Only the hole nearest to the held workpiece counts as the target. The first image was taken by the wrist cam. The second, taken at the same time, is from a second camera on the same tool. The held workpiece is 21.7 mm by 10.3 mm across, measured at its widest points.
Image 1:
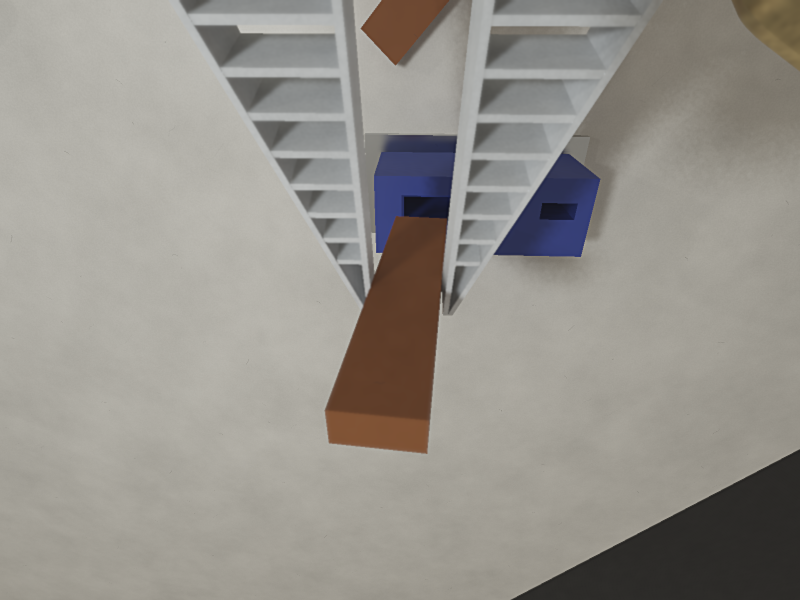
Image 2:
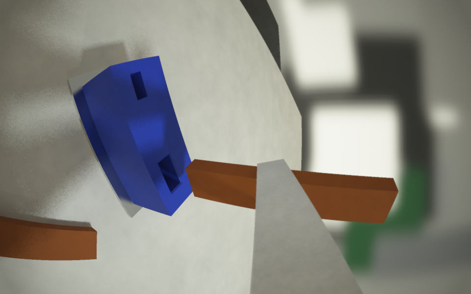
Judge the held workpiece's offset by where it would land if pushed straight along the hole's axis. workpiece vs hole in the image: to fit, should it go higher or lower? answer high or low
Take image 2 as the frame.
high
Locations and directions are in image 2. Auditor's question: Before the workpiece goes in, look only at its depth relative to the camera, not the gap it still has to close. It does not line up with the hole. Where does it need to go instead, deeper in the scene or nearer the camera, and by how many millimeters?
Nearer the camera, 4.1 mm
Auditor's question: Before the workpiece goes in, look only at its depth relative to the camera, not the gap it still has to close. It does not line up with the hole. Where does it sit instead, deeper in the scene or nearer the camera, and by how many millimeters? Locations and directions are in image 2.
Deeper in the scene, 4.1 mm
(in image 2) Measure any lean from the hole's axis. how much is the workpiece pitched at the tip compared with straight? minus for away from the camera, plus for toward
+3°
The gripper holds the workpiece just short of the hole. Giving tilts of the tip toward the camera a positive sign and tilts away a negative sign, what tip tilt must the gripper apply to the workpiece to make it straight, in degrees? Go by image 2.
-3°
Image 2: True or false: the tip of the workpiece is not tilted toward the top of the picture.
False
